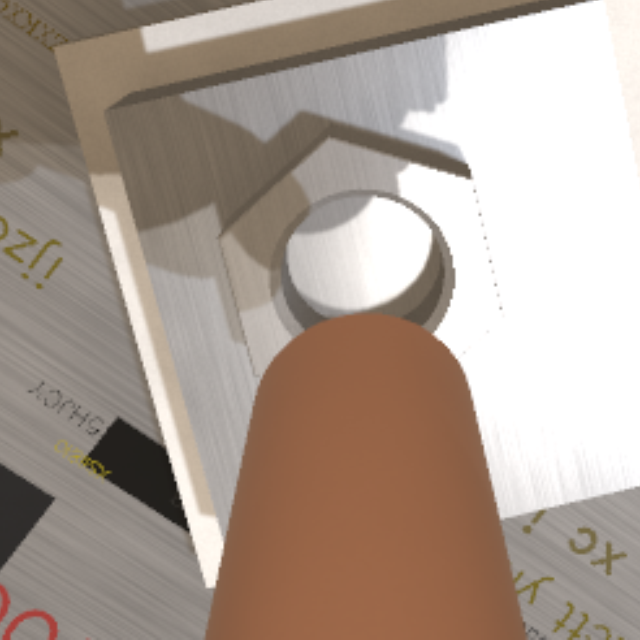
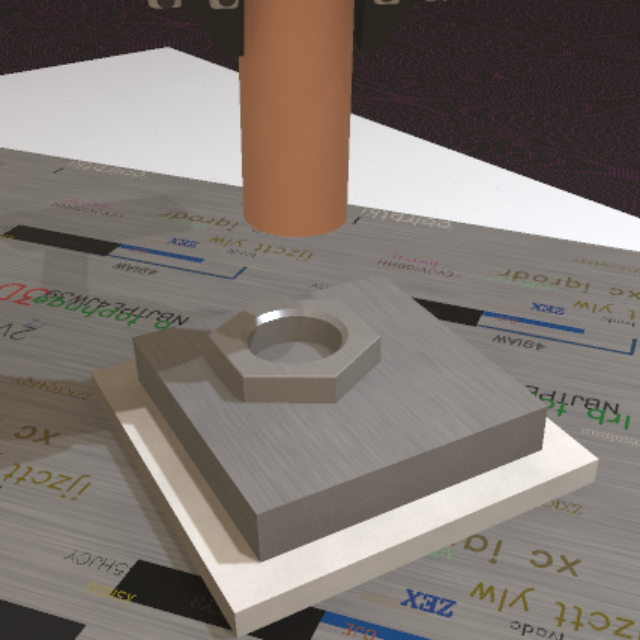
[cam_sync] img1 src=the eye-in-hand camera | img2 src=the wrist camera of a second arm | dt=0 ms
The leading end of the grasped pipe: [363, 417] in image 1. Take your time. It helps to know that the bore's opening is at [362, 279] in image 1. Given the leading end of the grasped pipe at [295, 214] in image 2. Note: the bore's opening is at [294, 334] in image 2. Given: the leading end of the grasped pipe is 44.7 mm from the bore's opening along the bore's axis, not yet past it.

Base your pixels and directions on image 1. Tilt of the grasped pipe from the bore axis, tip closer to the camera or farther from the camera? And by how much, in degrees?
closer, 1°
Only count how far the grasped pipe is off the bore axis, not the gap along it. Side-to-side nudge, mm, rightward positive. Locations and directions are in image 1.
-1.6 mm
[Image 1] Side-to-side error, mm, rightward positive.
1.6 mm
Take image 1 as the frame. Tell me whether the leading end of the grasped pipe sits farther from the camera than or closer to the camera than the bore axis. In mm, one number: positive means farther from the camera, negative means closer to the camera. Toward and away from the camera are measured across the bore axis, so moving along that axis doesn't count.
1.6
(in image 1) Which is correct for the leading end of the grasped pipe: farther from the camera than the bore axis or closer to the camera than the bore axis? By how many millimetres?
farther, 1.6 mm
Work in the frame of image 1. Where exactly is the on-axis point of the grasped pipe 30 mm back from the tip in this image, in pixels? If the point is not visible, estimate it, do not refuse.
[365, 573]
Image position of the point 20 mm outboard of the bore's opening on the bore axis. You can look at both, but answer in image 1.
[359, 326]
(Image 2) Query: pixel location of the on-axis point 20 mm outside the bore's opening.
[292, 282]
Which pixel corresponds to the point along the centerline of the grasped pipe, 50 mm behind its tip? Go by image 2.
[295, 52]
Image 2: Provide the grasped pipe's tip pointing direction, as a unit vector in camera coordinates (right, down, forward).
[-0.08, 0.84, 0.53]
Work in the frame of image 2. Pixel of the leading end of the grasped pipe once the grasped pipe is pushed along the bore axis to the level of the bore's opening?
[300, 336]
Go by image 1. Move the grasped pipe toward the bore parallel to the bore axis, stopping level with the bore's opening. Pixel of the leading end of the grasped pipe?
[370, 287]
